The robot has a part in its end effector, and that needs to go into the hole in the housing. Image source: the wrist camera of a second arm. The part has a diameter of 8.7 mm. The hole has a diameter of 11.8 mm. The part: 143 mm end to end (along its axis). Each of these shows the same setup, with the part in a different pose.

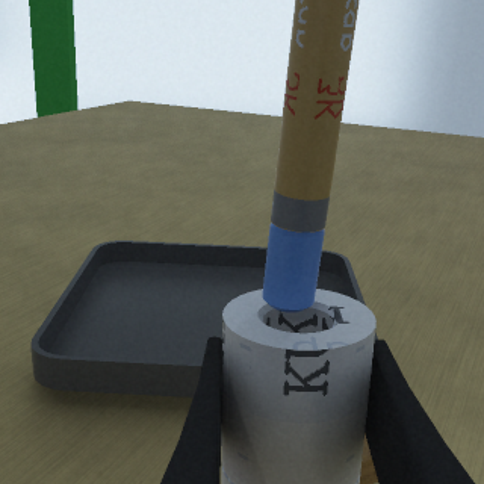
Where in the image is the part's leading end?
x=287, y=303

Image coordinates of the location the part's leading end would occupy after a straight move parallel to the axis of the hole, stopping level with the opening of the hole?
x=287, y=311

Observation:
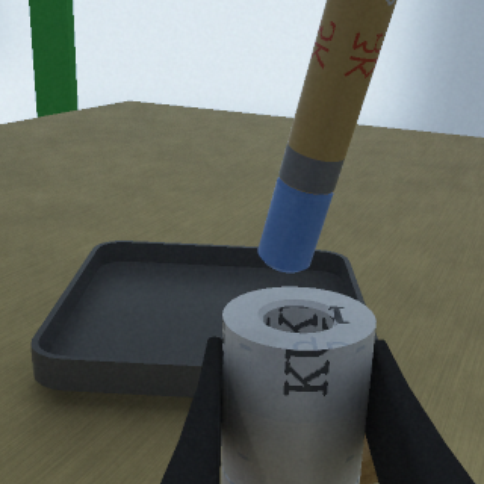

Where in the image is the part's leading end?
x=282, y=261

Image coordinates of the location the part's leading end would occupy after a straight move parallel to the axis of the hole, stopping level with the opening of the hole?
x=280, y=314

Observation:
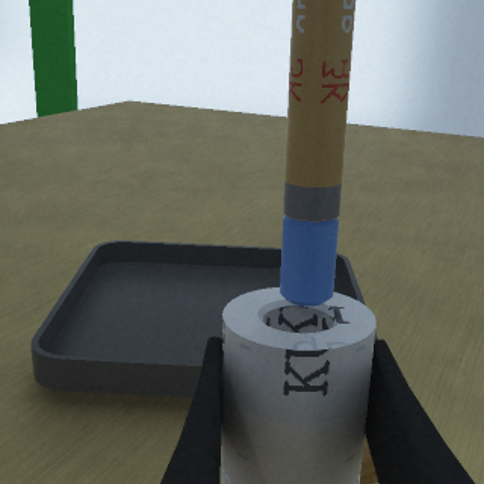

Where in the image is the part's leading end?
x=306, y=298

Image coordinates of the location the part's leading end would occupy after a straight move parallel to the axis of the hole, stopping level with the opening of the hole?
x=305, y=315

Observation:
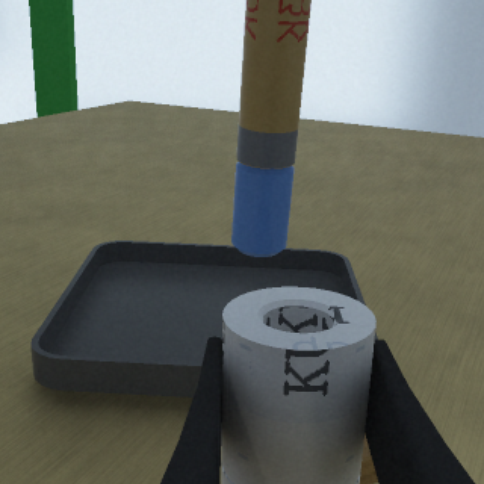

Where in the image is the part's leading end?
x=258, y=248

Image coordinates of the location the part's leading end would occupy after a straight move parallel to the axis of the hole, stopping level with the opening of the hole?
x=256, y=316

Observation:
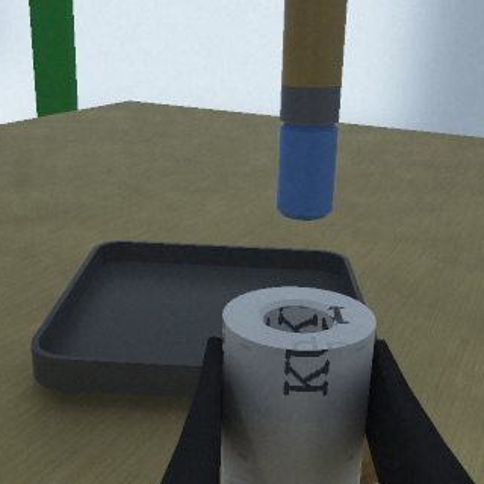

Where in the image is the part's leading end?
x=304, y=214

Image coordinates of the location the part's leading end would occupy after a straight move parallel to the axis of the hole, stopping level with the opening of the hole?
x=298, y=315
